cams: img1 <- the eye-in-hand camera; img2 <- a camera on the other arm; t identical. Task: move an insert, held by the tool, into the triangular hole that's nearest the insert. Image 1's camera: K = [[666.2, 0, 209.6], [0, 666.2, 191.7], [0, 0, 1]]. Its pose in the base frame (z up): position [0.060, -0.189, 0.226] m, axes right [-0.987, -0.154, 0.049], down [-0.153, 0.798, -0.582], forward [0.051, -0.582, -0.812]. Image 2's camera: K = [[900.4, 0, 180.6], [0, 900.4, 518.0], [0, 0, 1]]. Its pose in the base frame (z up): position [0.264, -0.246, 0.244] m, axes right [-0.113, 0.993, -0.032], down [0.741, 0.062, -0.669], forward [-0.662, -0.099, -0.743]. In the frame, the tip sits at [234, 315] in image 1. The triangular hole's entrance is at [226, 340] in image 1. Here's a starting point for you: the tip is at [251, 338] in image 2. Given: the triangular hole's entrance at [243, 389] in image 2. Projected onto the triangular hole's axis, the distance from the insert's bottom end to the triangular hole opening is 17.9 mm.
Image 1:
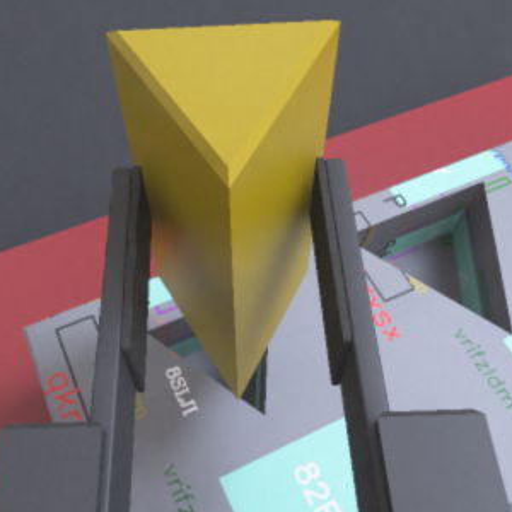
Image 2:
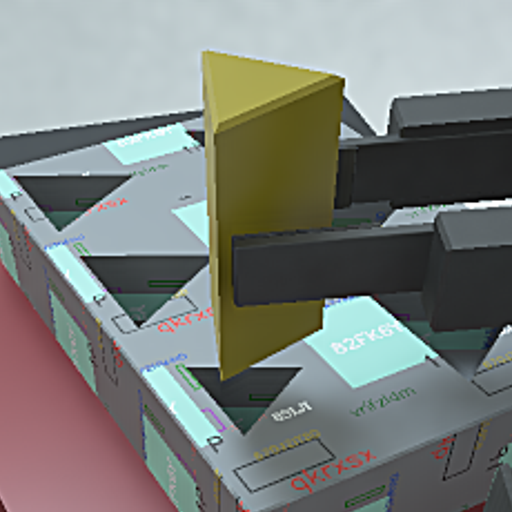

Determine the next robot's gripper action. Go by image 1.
Tilt the insert's tail end 6 degrees right, pivoting on its tip. Turn it 24 degrees counterclockwise, as seen from its tail end. Move the insert 0.7 mm left and 1.6 mm away from the camera. Then push it straight in.
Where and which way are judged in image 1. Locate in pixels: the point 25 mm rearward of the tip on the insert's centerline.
[232, 255]
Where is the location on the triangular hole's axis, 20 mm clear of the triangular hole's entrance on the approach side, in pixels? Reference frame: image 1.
[233, 303]
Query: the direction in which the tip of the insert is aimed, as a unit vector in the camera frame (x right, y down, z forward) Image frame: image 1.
[0.05, 0.61, 0.79]
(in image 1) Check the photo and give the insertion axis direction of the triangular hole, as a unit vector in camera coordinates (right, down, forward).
[-0.05, 0.58, 0.81]
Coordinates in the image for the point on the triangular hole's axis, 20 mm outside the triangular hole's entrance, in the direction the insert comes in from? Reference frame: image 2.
[245, 333]
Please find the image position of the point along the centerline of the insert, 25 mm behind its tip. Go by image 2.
[251, 265]
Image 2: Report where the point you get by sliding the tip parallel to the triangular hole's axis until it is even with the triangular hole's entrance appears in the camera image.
[249, 388]
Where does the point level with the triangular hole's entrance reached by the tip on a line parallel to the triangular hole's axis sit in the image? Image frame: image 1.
[228, 346]
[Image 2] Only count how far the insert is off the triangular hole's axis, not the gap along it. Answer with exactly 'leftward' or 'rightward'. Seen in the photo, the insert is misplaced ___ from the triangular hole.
rightward
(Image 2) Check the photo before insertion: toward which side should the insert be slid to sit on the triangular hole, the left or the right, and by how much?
The left, 1.7 mm
